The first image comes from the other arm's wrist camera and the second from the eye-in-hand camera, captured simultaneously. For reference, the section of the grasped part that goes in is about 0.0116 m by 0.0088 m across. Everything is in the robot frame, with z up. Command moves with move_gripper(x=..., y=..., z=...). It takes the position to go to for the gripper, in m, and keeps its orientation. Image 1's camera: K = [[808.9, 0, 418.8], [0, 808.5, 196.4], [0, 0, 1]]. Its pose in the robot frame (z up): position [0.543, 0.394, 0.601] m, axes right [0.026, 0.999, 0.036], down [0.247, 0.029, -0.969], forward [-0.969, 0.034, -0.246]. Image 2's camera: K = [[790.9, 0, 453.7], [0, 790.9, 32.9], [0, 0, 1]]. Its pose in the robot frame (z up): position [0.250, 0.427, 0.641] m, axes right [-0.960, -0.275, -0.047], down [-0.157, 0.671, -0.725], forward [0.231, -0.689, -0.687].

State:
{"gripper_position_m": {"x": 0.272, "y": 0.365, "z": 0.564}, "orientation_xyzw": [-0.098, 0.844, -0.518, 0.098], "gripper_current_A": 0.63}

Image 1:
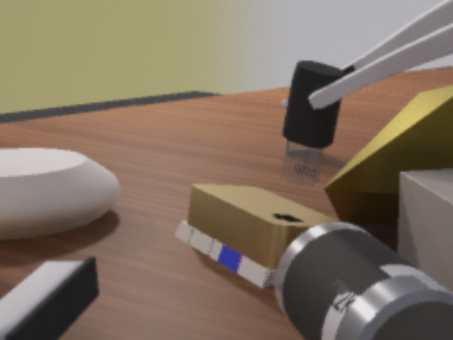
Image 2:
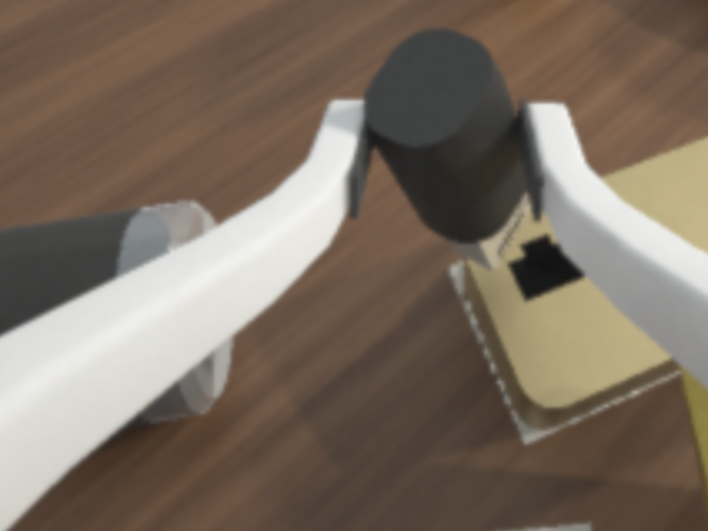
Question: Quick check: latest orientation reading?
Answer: [-0.098, 0.844, -0.518, 0.098]
